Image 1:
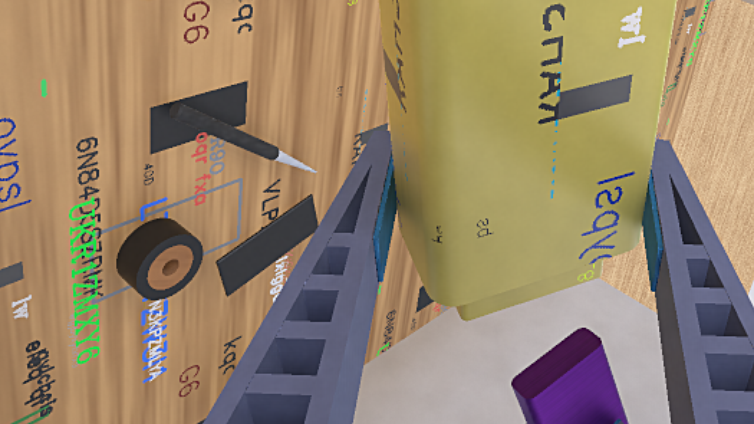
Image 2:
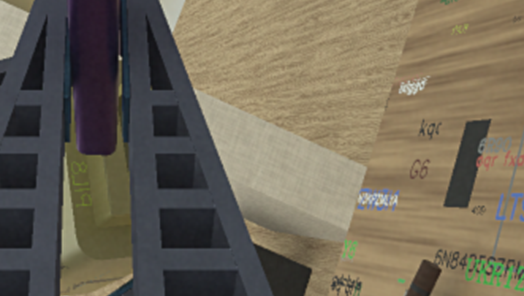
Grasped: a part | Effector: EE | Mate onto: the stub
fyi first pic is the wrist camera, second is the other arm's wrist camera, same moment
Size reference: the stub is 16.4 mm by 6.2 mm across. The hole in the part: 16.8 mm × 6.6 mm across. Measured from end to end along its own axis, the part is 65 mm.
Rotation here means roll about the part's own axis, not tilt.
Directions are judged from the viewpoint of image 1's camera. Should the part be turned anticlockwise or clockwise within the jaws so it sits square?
Clockwise
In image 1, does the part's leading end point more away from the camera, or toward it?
Away
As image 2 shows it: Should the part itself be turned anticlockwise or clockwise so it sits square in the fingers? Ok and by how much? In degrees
25° anticlockwise
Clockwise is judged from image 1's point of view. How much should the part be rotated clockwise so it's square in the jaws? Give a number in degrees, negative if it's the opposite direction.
25
